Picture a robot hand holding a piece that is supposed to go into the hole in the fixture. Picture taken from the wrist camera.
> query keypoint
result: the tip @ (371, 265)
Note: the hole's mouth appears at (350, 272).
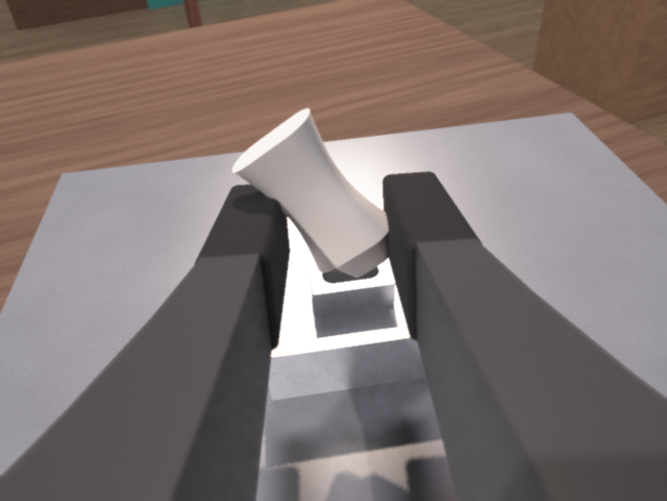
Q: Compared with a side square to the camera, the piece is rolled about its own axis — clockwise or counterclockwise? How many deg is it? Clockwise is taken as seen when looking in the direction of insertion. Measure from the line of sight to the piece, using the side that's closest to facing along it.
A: clockwise, 18°

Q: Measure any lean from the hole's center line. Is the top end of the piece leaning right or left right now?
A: Left

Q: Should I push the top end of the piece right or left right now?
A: Right

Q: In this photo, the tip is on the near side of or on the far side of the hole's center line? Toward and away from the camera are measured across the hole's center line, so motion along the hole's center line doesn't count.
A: near side

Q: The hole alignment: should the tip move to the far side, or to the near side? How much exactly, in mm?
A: far side, 5.9 mm

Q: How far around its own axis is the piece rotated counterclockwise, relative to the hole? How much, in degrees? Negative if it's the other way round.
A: -6

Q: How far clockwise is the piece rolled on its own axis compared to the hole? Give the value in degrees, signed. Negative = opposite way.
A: +6

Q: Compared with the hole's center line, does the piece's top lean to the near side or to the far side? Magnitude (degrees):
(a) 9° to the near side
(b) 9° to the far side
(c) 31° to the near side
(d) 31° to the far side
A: b

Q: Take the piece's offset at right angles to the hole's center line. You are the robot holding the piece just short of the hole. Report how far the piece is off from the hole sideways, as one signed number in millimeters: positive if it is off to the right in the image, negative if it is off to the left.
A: +3.8 mm

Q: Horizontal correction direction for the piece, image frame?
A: left

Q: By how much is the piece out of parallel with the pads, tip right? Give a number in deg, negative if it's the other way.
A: +32
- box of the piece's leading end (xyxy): [355, 252, 388, 277]
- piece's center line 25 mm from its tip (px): (278, 151)
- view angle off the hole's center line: 48°
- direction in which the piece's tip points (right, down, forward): [0.59, 0.70, 0.40]
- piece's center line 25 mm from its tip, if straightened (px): (368, 131)
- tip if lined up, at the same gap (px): (348, 244)
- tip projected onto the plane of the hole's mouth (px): (372, 294)
